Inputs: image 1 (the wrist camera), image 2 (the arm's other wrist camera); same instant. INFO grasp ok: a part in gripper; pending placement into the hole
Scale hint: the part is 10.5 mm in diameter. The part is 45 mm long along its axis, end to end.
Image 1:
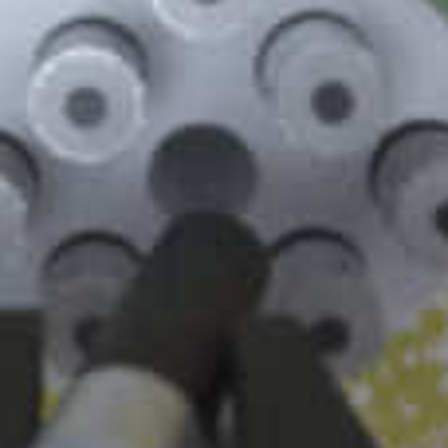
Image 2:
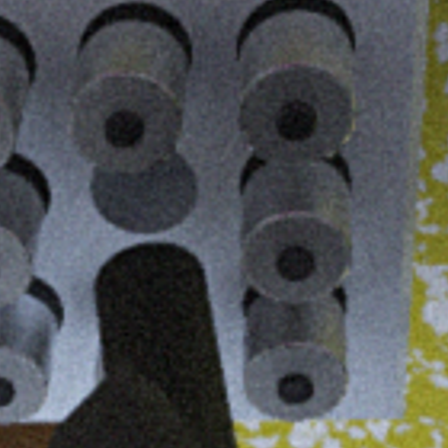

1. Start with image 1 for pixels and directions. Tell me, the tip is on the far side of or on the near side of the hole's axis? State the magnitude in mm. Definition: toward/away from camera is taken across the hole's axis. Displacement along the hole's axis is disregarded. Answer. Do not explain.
Far side, 2.4 mm
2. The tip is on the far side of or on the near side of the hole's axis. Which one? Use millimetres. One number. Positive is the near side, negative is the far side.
-2.4
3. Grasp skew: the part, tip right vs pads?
Yes
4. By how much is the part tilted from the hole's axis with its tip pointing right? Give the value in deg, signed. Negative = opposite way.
+12
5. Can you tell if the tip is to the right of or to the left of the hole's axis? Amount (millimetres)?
Left, 0.4 mm
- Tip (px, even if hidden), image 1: (211, 266)
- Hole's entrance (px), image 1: (202, 177)
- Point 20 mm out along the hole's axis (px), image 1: (212, 244)
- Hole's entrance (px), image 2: (143, 189)
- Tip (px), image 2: (148, 280)
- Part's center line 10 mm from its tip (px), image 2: (160, 356)
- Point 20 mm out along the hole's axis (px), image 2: (130, 303)
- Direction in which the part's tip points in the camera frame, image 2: [-0.02, -0.75, 0.66]
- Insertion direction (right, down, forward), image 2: [0.16, -0.66, 0.74]
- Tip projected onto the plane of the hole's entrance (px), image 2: (160, 174)
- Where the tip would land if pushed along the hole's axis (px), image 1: (201, 200)
